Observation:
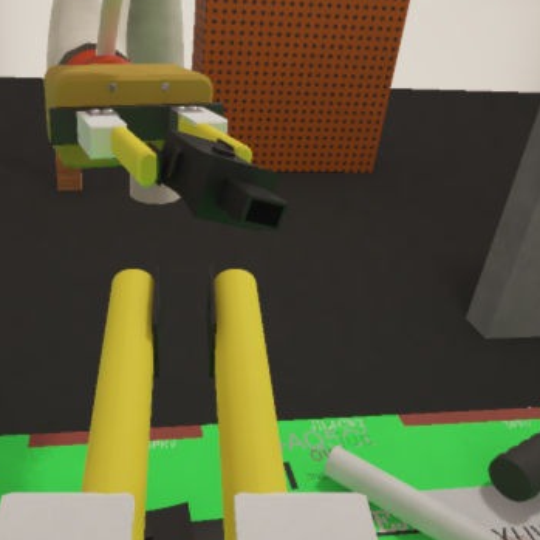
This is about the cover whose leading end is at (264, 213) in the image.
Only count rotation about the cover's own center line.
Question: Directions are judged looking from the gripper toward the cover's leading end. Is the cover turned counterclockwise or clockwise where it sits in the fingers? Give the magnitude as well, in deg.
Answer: counterclockwise, 17°
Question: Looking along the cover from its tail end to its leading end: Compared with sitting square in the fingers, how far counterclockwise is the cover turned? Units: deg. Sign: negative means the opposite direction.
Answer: 17
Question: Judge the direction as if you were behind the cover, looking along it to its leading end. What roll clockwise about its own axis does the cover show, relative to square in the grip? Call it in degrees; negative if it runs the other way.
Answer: -17
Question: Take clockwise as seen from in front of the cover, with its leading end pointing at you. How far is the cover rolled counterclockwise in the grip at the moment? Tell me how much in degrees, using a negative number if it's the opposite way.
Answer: -17
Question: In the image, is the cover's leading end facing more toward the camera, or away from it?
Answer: toward
